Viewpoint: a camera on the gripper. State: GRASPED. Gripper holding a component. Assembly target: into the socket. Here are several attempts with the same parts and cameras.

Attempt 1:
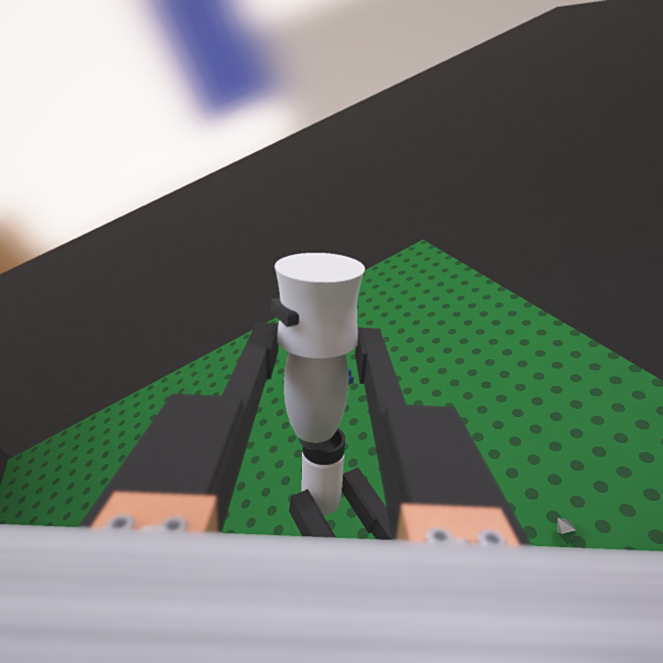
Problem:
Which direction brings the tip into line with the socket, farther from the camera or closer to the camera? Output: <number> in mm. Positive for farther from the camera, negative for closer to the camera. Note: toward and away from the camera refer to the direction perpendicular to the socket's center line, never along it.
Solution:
2.2
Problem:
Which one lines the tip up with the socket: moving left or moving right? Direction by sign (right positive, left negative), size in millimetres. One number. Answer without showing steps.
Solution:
4.2
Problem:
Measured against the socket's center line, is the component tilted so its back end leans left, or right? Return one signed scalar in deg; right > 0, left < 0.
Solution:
0
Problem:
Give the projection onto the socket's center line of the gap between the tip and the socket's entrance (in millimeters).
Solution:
0.6 mm

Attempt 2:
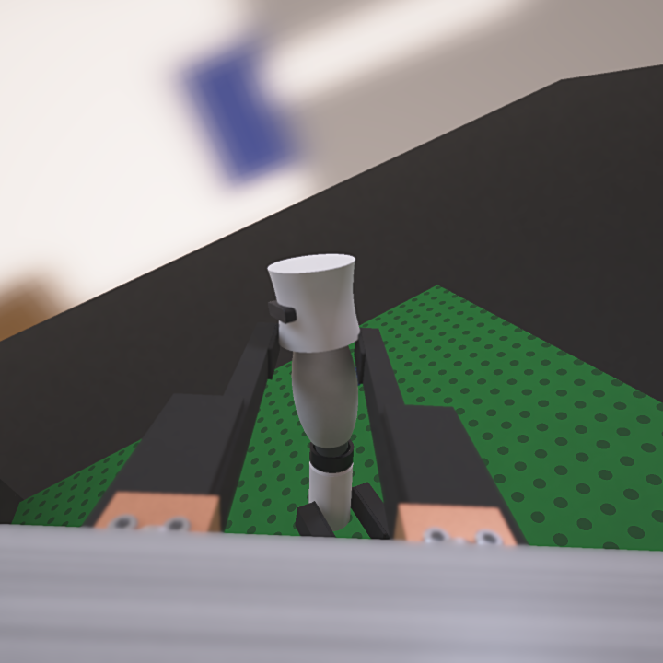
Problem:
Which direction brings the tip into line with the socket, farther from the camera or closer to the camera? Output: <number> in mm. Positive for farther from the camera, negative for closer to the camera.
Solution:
2.8
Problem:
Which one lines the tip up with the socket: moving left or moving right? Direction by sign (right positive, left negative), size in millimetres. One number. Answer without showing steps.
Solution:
-0.1
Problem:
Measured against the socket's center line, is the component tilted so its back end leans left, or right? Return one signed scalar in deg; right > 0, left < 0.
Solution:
-7
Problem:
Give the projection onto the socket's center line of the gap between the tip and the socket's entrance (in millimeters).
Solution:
1.0 mm

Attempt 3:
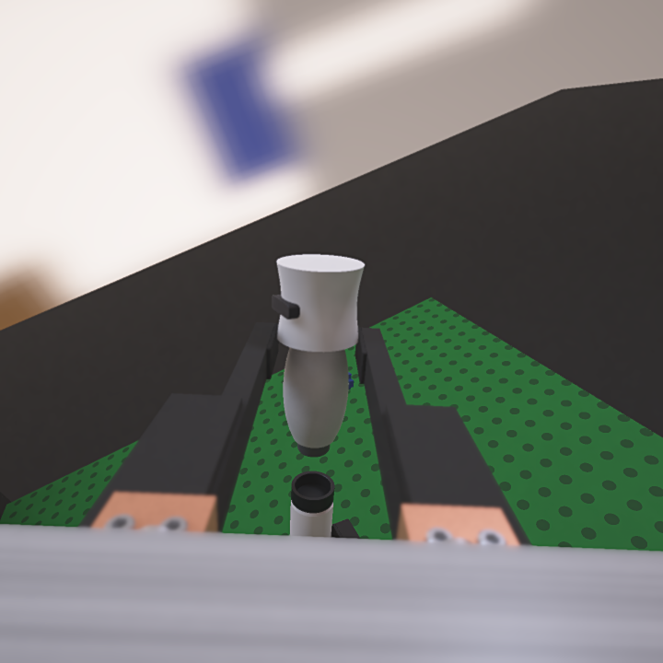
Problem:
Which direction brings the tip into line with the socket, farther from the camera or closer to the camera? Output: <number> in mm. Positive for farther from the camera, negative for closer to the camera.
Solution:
0.1
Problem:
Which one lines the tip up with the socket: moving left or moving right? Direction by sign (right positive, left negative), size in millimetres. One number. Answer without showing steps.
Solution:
0.6
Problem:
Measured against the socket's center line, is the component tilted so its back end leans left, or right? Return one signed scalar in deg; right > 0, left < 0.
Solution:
-1
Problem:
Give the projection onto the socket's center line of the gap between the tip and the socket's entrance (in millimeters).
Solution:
19.6 mm

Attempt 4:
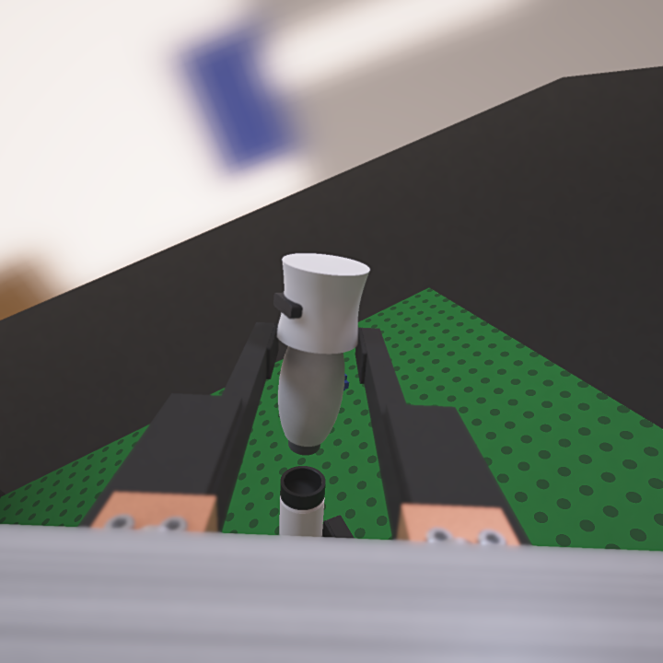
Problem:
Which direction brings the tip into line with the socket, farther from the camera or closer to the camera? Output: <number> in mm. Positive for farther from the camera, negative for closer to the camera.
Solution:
-7.7
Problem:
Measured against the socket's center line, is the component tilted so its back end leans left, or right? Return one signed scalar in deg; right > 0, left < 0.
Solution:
4
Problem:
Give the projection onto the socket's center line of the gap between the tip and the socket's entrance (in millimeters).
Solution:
12.3 mm

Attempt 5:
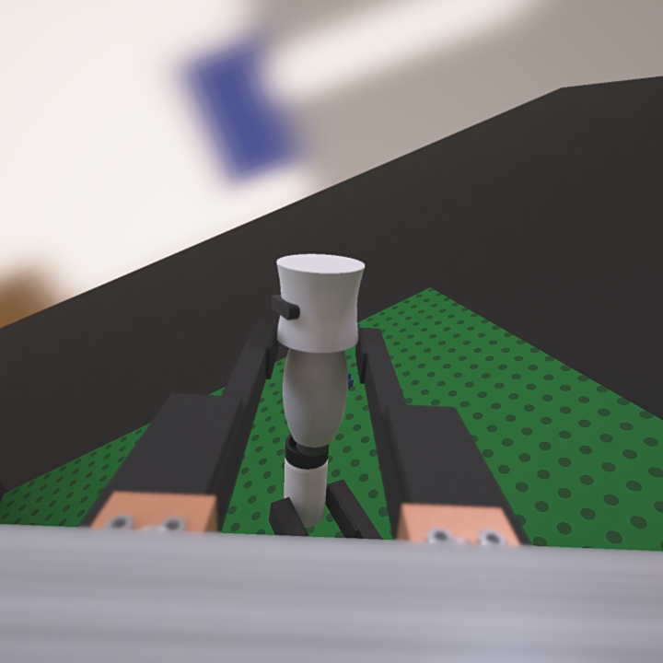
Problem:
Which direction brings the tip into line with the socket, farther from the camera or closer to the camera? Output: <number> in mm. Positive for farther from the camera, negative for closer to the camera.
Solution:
3.7
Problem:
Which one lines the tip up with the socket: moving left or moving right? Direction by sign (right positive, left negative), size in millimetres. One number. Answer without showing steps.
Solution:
-2.5
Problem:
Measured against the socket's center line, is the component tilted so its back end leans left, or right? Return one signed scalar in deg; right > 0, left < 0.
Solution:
0
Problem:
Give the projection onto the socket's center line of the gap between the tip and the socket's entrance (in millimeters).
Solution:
0.3 mm

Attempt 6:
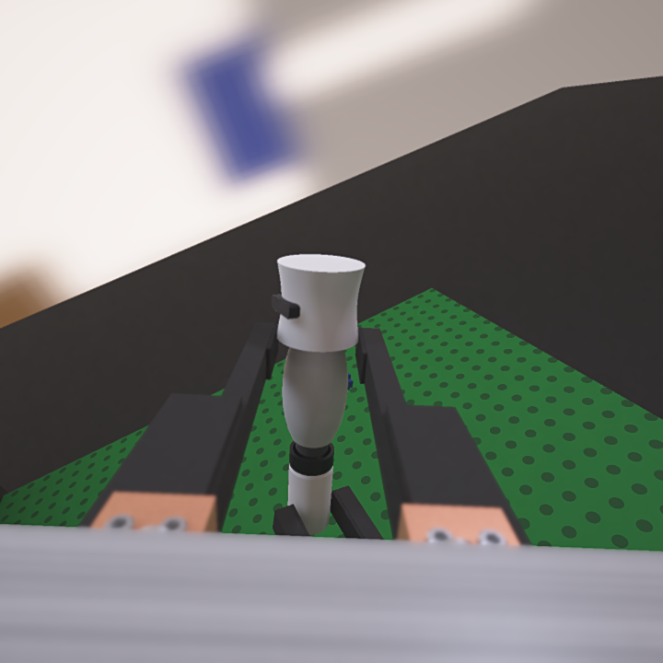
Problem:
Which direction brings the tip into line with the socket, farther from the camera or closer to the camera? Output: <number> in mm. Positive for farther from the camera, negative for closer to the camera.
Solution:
0.0
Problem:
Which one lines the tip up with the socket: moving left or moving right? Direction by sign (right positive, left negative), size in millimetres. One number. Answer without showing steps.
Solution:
0.0
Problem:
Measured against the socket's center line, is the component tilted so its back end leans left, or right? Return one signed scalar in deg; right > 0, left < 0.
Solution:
0
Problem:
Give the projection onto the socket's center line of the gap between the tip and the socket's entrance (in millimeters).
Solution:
0.1 mm

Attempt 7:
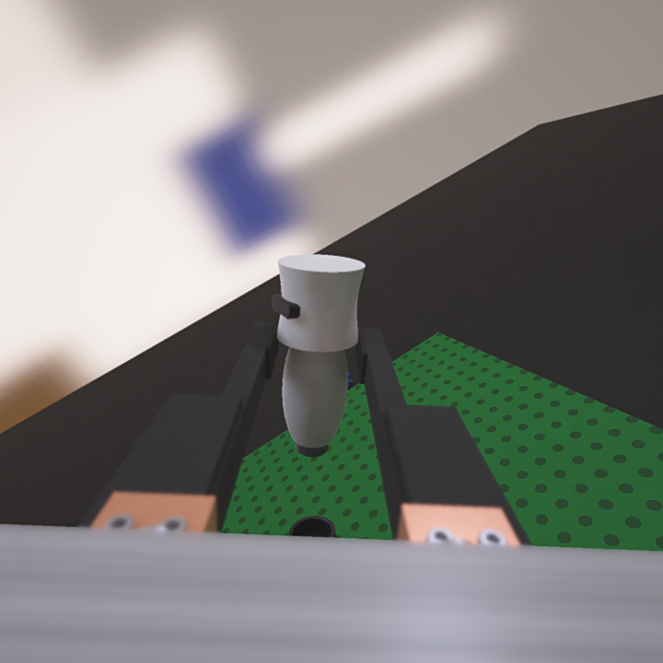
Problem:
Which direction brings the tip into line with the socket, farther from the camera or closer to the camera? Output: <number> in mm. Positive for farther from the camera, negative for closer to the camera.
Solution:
-14.0
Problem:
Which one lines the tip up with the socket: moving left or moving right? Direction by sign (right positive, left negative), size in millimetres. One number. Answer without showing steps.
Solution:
-3.0
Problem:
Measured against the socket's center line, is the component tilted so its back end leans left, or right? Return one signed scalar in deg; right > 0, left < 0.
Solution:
7
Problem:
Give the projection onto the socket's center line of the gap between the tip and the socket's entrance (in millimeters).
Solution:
30.2 mm

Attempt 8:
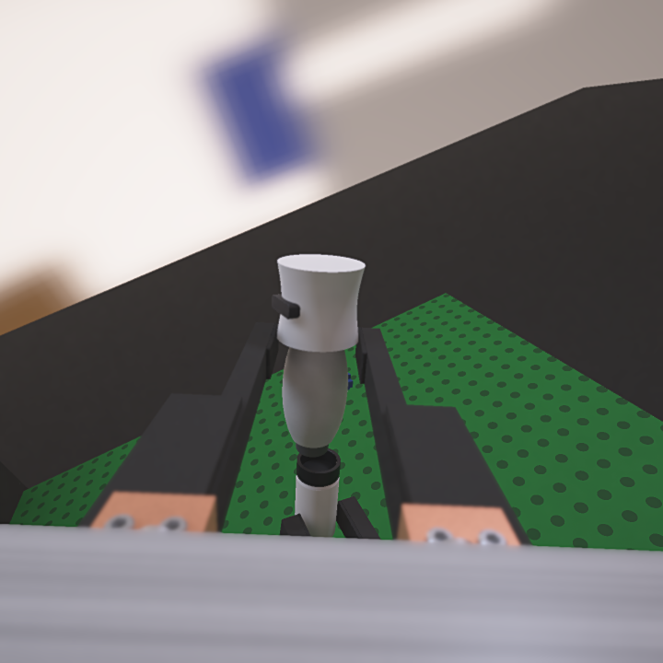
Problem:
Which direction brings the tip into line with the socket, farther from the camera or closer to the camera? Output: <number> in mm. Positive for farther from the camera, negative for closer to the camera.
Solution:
2.0
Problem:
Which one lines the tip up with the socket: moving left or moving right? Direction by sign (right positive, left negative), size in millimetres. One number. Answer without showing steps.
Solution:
3.2
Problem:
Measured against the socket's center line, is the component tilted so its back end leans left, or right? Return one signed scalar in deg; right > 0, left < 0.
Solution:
0
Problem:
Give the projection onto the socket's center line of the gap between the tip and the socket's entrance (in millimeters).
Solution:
7.2 mm
